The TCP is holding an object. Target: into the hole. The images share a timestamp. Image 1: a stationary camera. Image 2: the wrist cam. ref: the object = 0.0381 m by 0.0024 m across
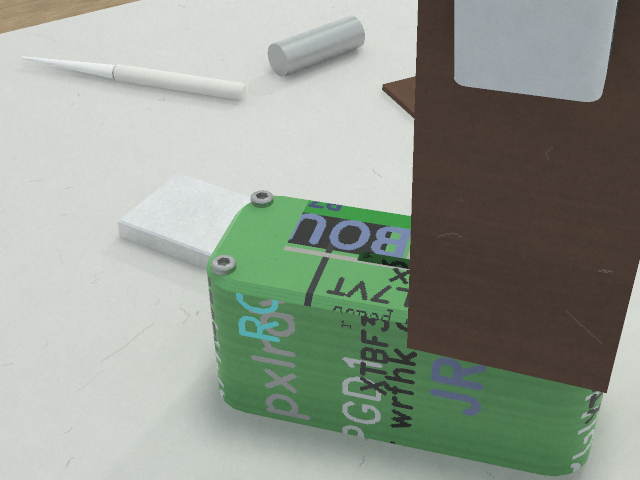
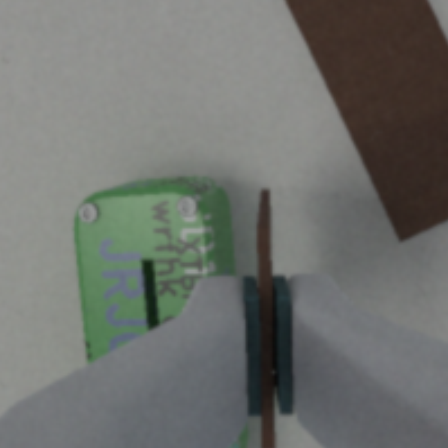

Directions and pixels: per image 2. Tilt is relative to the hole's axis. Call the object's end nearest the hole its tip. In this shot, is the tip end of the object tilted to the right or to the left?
It's tilted to the left.
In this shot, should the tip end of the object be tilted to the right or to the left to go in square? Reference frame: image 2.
It should be tilted to the right.
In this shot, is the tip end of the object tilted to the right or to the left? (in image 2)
It's tilted to the left.
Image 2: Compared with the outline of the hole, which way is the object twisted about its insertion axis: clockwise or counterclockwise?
It's twisted clockwise.
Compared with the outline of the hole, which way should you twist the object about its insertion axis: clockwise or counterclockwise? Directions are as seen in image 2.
Twist it counterclockwise.
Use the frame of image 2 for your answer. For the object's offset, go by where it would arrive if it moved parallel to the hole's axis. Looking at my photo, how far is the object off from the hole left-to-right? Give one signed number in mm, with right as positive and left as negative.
+30.7 mm
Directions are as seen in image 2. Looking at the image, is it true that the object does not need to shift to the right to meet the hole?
Yes
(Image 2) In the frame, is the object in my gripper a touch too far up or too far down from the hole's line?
up
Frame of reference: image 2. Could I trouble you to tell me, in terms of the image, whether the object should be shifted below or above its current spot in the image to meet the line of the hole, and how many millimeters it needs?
Below, 19.6 mm
